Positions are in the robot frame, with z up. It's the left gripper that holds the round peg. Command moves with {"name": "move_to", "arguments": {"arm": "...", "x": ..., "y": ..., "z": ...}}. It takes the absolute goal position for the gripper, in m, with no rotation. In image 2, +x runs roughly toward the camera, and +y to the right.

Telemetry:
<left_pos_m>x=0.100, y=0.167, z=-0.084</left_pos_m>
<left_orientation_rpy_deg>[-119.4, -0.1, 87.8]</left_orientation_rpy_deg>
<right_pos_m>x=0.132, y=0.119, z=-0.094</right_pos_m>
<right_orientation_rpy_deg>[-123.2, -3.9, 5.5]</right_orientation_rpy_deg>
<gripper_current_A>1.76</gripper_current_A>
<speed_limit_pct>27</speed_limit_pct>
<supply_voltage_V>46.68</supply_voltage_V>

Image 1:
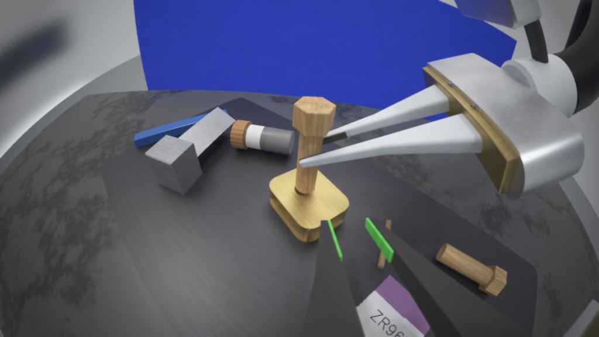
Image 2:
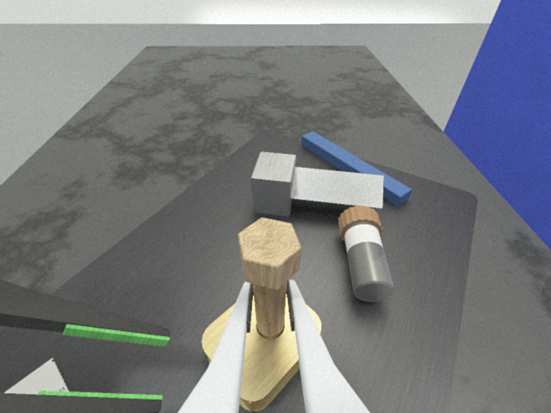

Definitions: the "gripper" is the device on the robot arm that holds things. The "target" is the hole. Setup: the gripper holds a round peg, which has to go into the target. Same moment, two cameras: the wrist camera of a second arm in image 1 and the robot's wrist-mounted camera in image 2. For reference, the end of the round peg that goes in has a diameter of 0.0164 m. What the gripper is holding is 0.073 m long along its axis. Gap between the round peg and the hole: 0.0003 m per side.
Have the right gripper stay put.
{"name": "move_to", "arguments": {"arm": "right", "x": 0.132, "y": 0.119, "z": -0.094}}

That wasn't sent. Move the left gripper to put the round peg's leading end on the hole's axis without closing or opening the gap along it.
{"name": "move_to", "arguments": {"arm": "left", "x": 0.100, "y": 0.167, "z": -0.084}}
